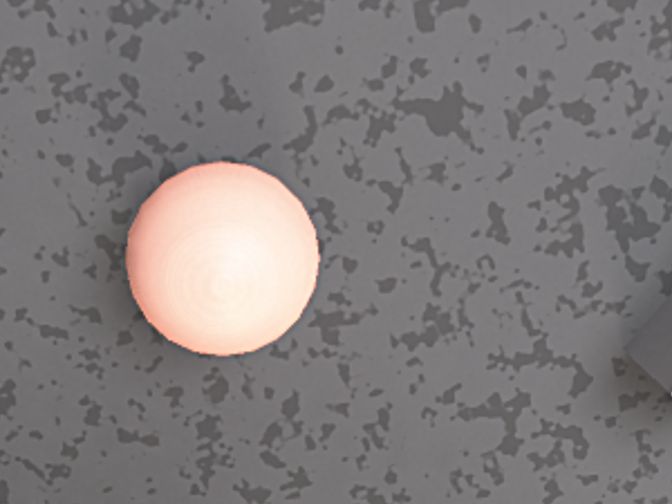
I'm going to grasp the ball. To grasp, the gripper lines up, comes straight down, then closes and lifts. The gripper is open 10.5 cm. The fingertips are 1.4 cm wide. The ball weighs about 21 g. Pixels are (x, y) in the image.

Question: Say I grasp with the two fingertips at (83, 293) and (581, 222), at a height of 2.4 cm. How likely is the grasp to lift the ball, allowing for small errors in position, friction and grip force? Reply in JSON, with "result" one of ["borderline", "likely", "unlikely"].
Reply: {"result": "likely"}
